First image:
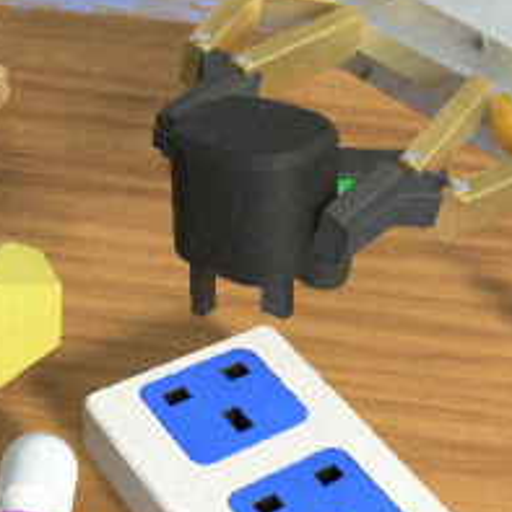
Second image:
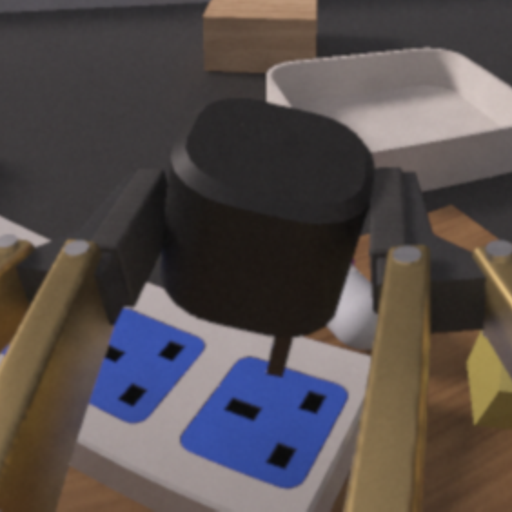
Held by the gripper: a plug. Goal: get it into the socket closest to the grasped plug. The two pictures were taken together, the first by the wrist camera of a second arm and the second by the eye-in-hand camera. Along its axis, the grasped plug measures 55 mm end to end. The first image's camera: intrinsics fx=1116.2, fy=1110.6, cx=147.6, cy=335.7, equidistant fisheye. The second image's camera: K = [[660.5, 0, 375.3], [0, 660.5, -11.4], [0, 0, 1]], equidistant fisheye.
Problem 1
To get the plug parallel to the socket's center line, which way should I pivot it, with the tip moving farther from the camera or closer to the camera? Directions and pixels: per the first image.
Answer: Farther
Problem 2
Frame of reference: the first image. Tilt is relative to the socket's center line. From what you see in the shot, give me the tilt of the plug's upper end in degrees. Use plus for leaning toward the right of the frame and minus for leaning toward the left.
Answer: -7°
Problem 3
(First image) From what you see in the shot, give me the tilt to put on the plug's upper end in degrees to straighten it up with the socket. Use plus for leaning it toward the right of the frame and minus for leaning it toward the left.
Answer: 7°
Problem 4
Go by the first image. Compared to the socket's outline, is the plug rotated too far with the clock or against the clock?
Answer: against
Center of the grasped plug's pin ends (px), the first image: (254, 304)
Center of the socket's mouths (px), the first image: (223, 403)
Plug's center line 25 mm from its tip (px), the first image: (254, 226)
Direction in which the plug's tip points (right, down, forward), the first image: [0.05, 0.82, 0.56]
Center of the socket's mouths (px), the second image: (266, 417)
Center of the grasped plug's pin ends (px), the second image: (243, 325)
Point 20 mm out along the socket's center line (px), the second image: (263, 373)
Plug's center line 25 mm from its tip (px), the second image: (256, 254)
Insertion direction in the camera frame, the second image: [-0.05, 0.97, 0.26]
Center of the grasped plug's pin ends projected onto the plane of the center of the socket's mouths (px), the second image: (252, 423)
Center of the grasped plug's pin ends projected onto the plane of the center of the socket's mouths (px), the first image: (238, 403)
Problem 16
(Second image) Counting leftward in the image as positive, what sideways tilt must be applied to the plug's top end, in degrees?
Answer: 10°
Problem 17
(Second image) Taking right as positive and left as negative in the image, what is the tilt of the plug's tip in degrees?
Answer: -10°
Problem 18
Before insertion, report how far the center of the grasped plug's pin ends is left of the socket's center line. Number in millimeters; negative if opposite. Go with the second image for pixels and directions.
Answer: 4
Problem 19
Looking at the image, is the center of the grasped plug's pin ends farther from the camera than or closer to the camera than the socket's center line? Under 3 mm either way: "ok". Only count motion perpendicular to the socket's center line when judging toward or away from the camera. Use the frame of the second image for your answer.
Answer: ok
